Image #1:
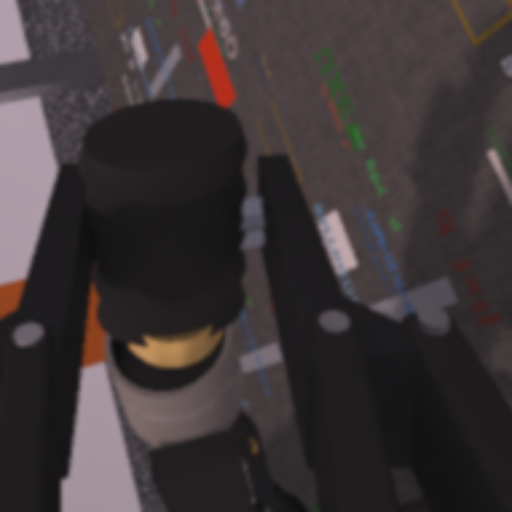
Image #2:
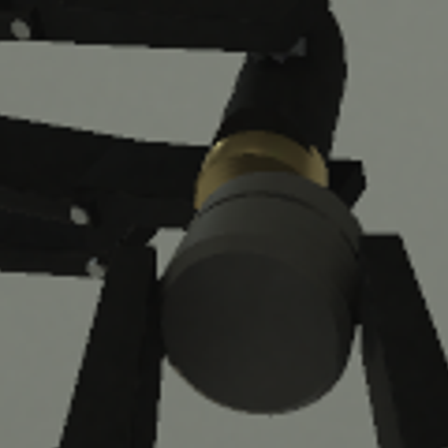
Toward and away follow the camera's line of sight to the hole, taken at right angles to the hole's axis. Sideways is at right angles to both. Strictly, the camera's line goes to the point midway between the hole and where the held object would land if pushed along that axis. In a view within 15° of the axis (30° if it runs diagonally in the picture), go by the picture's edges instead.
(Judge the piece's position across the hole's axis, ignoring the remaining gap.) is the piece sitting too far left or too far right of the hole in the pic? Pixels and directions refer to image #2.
too far left

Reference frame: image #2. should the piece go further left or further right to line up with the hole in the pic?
further right

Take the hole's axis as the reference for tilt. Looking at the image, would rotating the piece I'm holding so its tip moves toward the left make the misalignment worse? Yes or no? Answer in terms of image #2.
No

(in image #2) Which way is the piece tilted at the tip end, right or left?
Right

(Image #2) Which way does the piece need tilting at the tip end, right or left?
Left

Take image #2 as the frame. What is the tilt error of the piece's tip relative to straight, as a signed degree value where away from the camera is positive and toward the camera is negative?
+7°

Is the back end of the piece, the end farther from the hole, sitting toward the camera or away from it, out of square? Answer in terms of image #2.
Toward the camera
